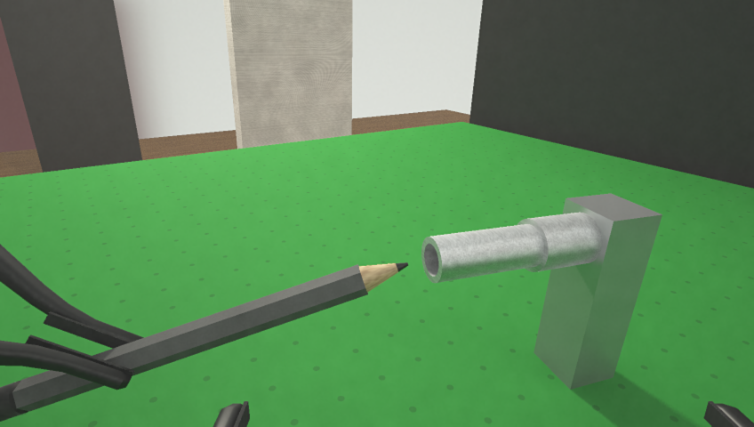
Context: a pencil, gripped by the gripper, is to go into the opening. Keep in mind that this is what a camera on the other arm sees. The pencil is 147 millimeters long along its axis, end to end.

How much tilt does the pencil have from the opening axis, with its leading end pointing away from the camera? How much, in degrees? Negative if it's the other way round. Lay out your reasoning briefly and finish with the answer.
If it were straight, the pencil would be seen about 69° from end-on
It's seen about 86° from end-on
Its rear end leans 86 - 69 = 17° away from the camera, so its leading end points towards the camera
Answer: -17
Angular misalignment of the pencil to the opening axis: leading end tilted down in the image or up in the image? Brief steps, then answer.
Leading end at (407, 263)
50 mm back along its center line: (266, 312)
If it were straight, that would be at (254, 286)
The difference has a component of 29.2 px down in the image
At about 3.19 px/mm, that's 29.2 / 3.19 = 9.2 mm
Its rear end leans asin(9.2 / 50) = 11° that way, so its leading end points up in the image
Answer: Up
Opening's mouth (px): (431, 259)
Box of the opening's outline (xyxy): [424, 243, 438, 276]
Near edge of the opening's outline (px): (438, 258)
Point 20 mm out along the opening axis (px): (376, 267)
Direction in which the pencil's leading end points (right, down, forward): [0.95, -0.32, 0.03]
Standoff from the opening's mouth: 8.9 mm
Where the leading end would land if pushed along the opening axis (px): (431, 260)
